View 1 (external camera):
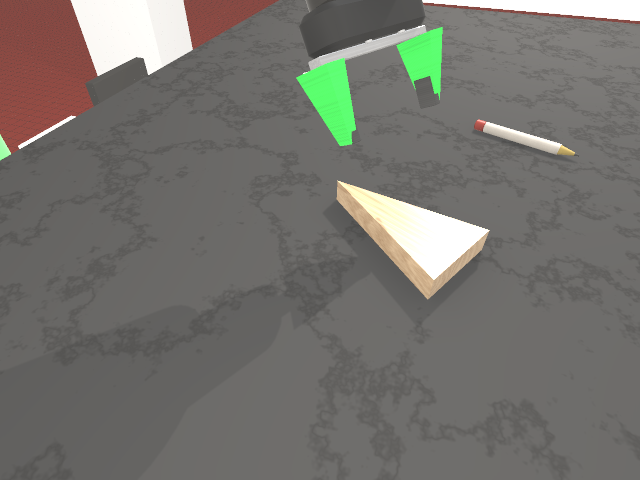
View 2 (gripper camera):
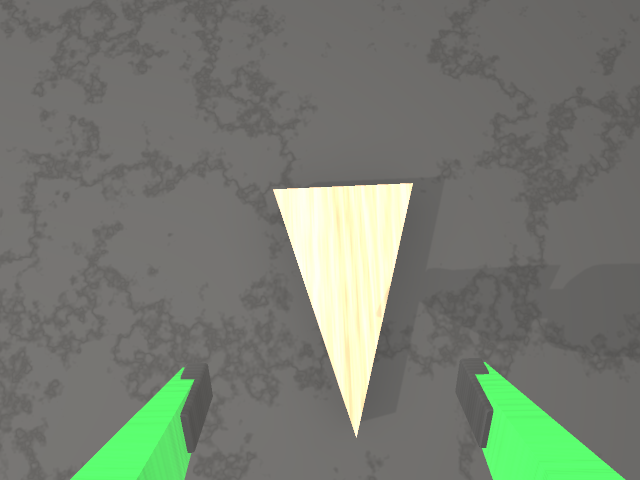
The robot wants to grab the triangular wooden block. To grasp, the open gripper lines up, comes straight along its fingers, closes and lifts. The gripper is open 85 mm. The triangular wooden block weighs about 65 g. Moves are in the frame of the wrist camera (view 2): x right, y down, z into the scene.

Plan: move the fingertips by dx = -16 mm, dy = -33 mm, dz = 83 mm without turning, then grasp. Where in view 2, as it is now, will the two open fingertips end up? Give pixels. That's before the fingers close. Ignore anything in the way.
[223, 267] and [376, 264]

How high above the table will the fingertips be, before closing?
12 mm

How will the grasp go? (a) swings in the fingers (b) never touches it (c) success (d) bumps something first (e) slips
d
